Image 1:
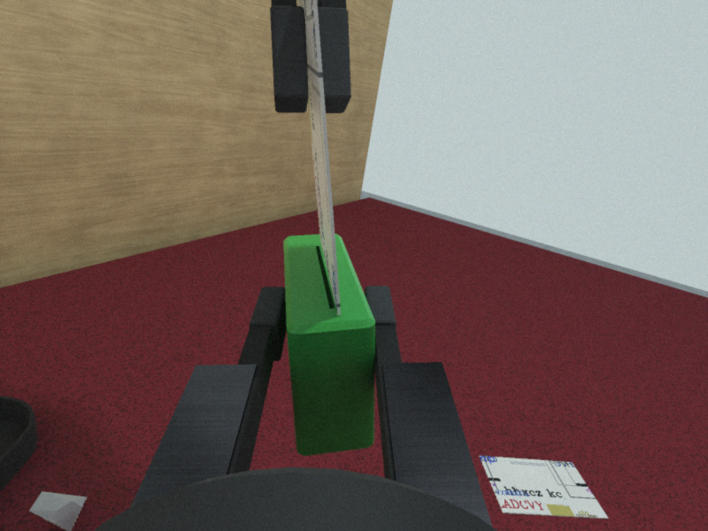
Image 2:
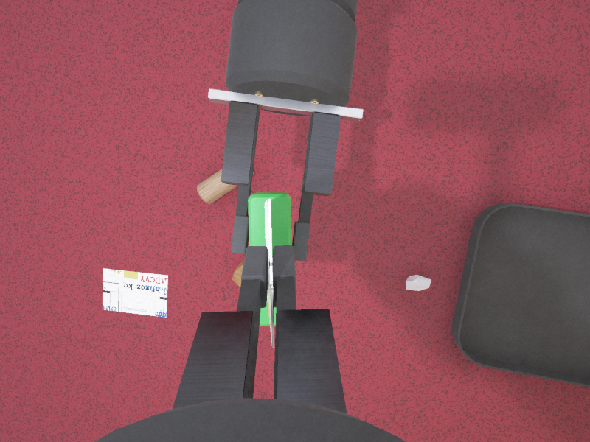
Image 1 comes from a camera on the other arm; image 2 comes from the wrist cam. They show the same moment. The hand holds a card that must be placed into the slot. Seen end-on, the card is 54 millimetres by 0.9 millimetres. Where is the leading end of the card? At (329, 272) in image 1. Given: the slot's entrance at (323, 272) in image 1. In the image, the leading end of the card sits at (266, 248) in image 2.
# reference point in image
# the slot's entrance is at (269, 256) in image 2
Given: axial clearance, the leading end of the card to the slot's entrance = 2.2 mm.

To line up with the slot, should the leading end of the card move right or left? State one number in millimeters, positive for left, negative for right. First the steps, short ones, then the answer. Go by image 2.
Tip at (266, 248), slot at (269, 256)
Gap along the axis ≈ 2.2 mm
Pushed straight in, it lands at (266, 247)
Its miss has a component of 2.6 px left
Scale that way ≈ 1.68 px/mm
Offset = 2.6 / 1.68 = 1.5 mm
So: -1.5
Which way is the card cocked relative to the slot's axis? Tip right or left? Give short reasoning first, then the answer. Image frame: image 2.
Tip at (266, 248)
50 mm back along its center line: (268, 260)
If it were straight, that would be at (263, 268)
The difference has a component of 5.5 px right
At about 2.2 px/mm, that's 5.5 / 2.2 = 2.5 mm
Its rear end leans asin(2.5 / 50) = 3° that way, so its tip points left
So: left
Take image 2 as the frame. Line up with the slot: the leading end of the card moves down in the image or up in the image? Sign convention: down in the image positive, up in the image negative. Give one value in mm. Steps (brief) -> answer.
Tip at (266, 248), slot at (269, 256)
Gap along the axis ≈ 2.2 mm
Pushed straight in, it lands at (266, 247)
Its miss has a component of 8.5 px up in the image
Scale that way ≈ 1.64 px/mm
Offset = 8.5 / 1.64 = 5.2 mm
So: +5.2
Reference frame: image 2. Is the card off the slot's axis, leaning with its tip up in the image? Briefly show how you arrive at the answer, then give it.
Tip at (266, 248)
50 mm back along its center line: (268, 260)
If it were straight, that would be at (263, 268)
The difference has a component of 8.3 px up in the image
At about 2.15 px/mm, that's 8.3 / 2.15 = 3.9 mm
Its rear end leans asin(3.9 / 50) = 4° that way, so its tip points down in the image
So: no
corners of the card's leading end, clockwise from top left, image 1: (320, 242), (323, 241), (340, 312), (337, 313)
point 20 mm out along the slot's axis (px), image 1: (321, 218)
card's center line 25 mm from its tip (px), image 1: (323, 202)
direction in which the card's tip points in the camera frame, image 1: [0.05, 0.88, 0.46]
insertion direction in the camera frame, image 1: [0.01, 0.92, 0.39]
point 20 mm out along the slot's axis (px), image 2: (268, 263)
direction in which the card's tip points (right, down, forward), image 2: [-0.10, -0.03, 0.99]
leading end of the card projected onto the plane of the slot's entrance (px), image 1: (329, 278)
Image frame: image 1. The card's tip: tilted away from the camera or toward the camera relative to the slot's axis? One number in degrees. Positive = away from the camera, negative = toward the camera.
+5
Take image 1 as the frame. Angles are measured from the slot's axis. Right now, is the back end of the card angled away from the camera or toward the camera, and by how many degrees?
Toward the camera, 5 degrees
